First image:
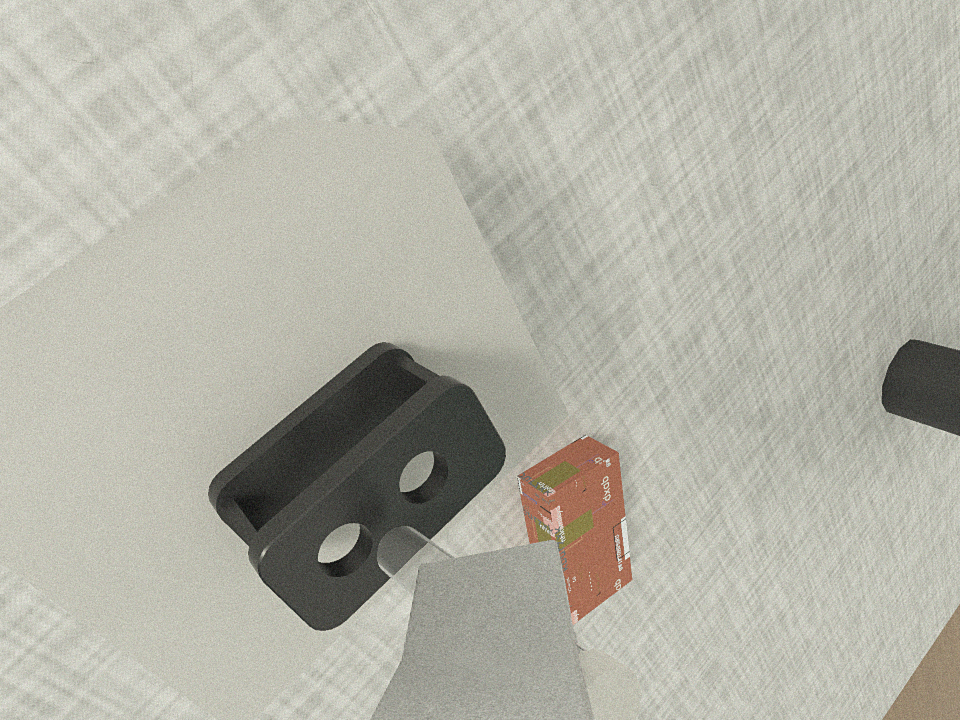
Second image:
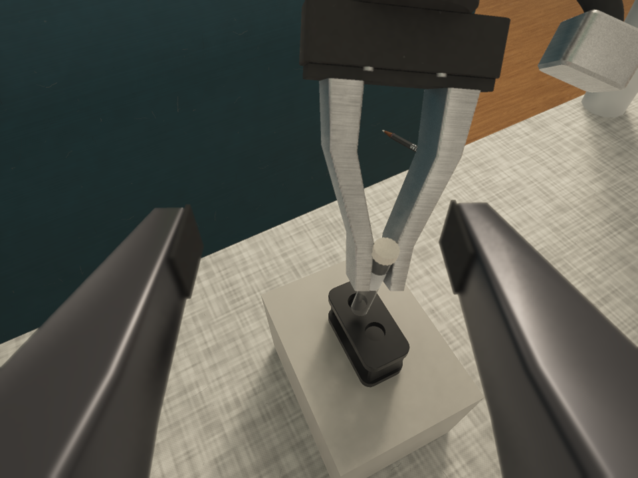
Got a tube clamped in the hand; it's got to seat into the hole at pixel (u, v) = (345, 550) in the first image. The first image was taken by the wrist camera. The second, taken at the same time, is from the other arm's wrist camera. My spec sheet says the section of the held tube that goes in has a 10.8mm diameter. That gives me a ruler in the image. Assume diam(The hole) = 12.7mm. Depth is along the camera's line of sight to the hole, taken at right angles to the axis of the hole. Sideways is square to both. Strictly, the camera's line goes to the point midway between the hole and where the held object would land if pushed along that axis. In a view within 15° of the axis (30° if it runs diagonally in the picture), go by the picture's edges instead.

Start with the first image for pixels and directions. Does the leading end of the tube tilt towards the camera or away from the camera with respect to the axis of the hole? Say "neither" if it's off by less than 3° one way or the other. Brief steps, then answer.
If it were straight, the tube would be seen about 43° from end-on
It's seen about 36° from end-on
Its rear end leans 43 - 36 = 7° towards the camera, so its leading end points away from the camera
Answer: Away
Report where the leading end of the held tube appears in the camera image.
(397, 548)
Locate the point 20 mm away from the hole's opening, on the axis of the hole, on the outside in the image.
(390, 600)
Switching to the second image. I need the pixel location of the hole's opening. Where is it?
(357, 301)
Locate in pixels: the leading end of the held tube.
(359, 309)
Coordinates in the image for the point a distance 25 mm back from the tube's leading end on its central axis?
(368, 288)
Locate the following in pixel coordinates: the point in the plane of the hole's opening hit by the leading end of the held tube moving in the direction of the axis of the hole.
(358, 314)
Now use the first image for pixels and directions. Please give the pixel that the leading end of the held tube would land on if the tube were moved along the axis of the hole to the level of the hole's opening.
(382, 533)
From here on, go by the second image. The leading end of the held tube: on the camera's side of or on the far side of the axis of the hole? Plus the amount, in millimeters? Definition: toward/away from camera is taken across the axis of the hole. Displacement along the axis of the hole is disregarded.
8.7 mm to the camera's side
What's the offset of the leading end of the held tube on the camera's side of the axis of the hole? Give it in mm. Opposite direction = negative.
8.7
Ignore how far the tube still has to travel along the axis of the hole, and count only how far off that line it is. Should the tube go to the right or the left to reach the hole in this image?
The left
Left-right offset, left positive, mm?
-1.7 mm
